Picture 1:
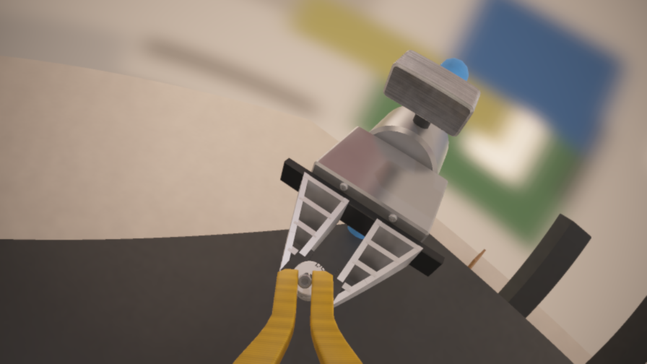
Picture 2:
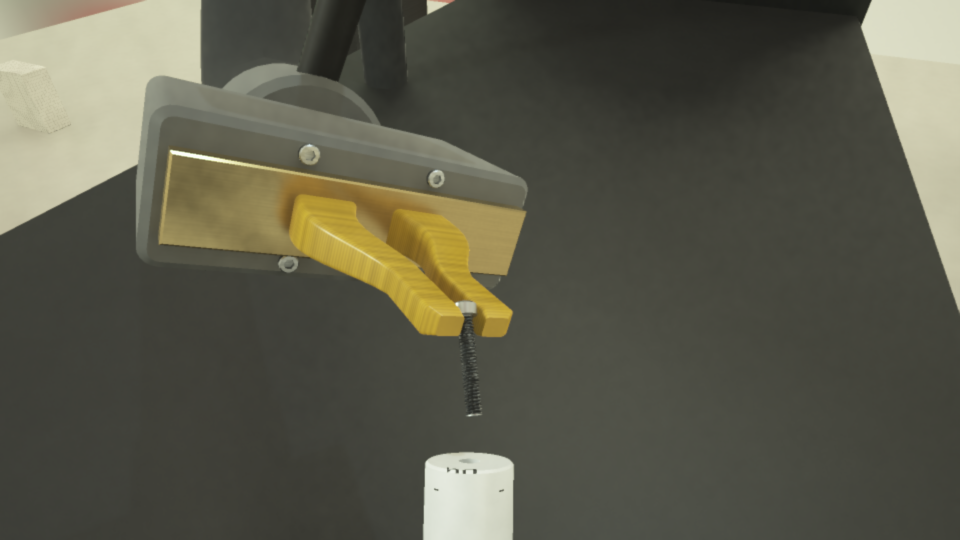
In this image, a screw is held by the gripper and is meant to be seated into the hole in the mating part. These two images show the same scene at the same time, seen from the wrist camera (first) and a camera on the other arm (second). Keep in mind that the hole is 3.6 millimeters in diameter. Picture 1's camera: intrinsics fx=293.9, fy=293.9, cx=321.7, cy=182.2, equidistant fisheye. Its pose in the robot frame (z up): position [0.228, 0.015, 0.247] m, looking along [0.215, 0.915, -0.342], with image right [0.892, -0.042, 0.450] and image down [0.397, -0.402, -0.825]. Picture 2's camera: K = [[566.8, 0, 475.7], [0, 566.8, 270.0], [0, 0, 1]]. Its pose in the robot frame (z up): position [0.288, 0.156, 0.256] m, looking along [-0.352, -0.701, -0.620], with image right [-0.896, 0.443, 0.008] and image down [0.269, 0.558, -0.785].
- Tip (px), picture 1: (306, 276)
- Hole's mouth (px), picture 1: (309, 277)
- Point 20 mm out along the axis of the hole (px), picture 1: (310, 269)
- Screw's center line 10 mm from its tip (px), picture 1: (305, 278)
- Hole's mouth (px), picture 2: (469, 460)
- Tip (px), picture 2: (474, 416)
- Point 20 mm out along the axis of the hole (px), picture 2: (471, 339)
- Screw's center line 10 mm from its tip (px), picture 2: (468, 357)
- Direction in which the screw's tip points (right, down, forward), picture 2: [0.10, 0.94, -0.34]
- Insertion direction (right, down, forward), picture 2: [-0.02, 0.99, -0.12]
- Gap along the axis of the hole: 7 mm
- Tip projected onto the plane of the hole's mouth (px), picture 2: (473, 459)
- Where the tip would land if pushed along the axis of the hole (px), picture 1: (306, 278)

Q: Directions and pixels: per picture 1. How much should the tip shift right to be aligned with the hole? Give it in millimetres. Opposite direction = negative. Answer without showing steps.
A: 1

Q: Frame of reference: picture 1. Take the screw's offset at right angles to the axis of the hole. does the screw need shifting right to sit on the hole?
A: yes

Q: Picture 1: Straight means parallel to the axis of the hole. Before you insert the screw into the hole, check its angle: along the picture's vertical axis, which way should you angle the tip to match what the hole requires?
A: Down

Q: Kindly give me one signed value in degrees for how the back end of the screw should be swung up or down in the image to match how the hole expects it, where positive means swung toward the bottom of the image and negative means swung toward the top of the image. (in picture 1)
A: -14°

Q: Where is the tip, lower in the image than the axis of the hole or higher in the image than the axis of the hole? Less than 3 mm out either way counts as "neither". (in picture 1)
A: neither

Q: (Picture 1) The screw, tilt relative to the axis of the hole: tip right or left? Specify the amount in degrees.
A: 2° right

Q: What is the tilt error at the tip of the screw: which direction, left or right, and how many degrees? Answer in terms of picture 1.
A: Right, 2°
